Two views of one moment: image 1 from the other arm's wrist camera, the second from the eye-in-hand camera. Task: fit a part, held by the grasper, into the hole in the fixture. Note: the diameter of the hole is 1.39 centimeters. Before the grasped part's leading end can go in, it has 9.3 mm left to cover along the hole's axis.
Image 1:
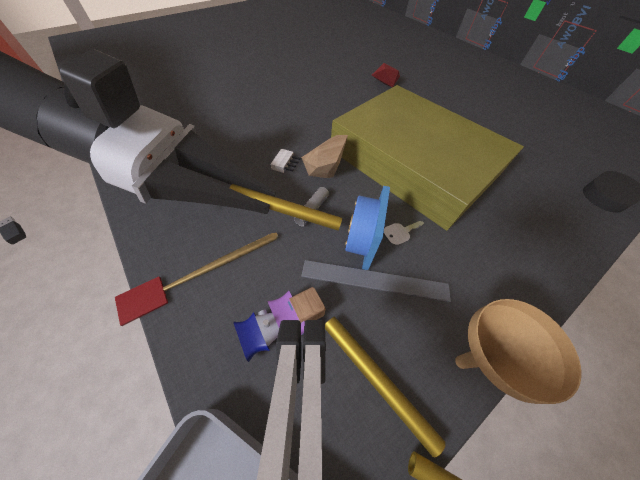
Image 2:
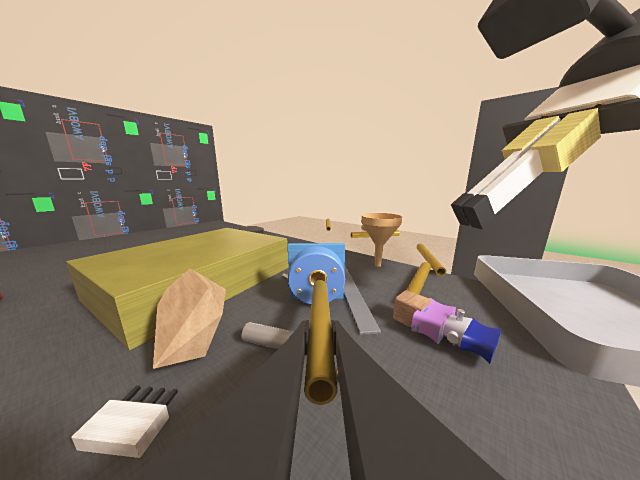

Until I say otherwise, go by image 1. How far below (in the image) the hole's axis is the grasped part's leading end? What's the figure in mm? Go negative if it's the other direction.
+3.6
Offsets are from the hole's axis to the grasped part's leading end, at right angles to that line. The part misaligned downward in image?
Yes
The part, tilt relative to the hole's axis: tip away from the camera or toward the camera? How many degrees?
6° away
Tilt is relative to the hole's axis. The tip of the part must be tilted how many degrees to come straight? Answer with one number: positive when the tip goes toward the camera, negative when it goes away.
+6°
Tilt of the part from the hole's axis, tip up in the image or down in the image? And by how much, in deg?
4° down
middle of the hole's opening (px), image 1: (350, 222)
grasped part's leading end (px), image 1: (340, 224)
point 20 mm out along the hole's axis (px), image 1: (330, 218)
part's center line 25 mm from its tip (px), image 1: (316, 216)
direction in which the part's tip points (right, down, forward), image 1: [0.95, 0.30, -0.02]
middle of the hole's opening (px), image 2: (317, 279)
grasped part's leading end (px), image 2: (319, 287)
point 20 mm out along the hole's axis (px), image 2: (317, 289)
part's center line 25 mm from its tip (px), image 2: (320, 298)
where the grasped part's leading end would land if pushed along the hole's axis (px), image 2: (319, 282)
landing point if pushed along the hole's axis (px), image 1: (349, 226)
